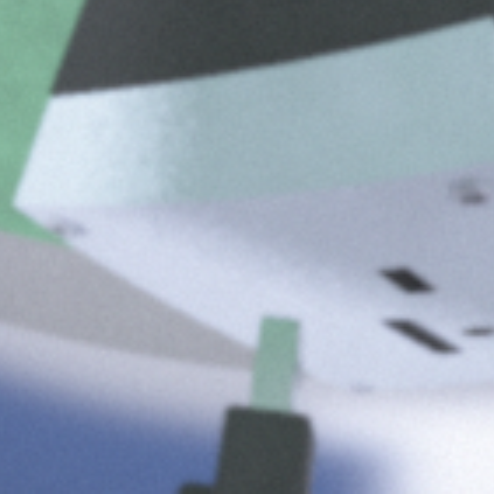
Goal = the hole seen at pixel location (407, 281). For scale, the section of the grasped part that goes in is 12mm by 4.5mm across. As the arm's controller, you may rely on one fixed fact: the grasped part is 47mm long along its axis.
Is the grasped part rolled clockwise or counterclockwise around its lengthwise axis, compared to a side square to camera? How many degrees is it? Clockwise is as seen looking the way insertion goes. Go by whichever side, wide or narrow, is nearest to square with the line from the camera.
Counterclockwise, 5°
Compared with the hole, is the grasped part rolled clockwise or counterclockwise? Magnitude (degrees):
Clockwise, 26°
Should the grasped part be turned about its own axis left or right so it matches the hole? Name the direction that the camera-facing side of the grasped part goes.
Left
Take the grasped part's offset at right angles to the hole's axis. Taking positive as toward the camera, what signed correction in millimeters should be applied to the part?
-26.1 mm
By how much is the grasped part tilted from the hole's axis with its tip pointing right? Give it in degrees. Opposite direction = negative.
1
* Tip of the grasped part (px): (284, 331)
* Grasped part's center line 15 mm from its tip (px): (270, 445)
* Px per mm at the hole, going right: 6.6
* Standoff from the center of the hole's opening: 17.2 mm
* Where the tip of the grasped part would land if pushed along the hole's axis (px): (297, 209)
